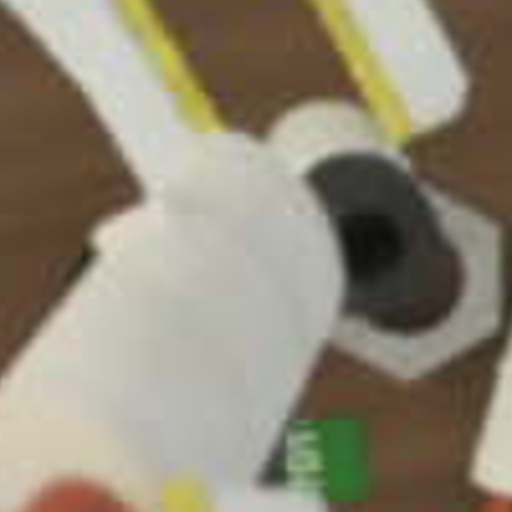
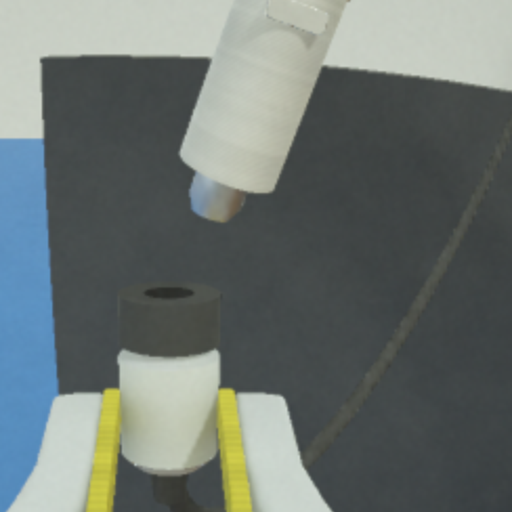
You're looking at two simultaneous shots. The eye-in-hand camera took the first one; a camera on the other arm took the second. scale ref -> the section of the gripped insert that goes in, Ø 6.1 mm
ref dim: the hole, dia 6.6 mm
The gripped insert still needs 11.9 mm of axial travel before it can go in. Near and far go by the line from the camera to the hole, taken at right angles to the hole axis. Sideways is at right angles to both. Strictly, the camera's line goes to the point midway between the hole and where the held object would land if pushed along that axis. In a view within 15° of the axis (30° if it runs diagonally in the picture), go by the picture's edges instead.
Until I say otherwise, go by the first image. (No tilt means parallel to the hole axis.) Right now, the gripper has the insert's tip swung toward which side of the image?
Right
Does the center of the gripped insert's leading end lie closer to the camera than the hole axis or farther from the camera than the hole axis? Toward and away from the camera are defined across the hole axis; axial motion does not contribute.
Closer
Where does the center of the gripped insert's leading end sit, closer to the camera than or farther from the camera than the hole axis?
Closer
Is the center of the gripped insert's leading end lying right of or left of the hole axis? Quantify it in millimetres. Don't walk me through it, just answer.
6 mm left
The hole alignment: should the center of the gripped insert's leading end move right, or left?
Right
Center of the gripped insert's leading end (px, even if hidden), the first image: [275, 209]
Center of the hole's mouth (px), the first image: [366, 247]
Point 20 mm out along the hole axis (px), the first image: [410, 337]
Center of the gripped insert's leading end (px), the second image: [210, 214]
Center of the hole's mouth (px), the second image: [169, 292]
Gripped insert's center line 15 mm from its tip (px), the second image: [255, 90]
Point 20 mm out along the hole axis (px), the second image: [169, 138]
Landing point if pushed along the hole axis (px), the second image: [208, 315]
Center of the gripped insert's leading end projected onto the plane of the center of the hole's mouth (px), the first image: [257, 163]
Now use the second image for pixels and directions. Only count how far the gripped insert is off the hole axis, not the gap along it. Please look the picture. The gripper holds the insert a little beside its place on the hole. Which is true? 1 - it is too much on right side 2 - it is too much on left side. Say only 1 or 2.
1
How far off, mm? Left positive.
-5 mm
